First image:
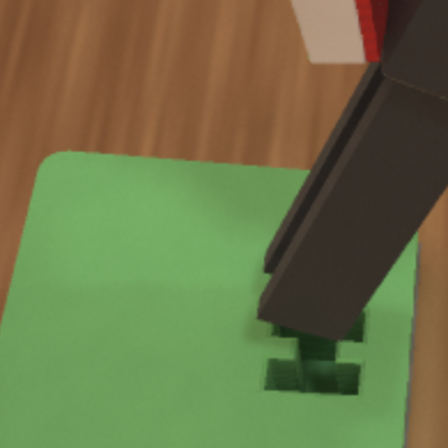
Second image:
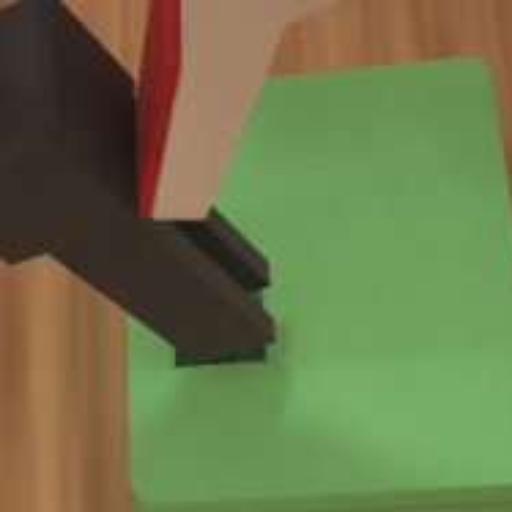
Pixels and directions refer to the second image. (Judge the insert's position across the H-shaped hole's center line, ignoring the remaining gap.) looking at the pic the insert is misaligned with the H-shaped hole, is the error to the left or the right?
to the right

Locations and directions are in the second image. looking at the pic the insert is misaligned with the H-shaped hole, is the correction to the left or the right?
to the left

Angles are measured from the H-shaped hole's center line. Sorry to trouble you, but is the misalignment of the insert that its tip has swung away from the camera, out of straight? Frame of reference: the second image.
Yes

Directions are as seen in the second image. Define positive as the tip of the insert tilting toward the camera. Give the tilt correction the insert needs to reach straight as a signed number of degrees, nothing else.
16

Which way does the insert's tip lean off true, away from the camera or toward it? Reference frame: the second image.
Away

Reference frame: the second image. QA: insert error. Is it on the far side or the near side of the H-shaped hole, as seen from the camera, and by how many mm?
Near side, 4 mm

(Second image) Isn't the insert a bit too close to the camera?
Yes

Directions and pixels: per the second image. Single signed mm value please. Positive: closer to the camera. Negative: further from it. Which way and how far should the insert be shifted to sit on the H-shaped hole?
-4

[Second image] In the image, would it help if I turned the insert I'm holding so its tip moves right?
No
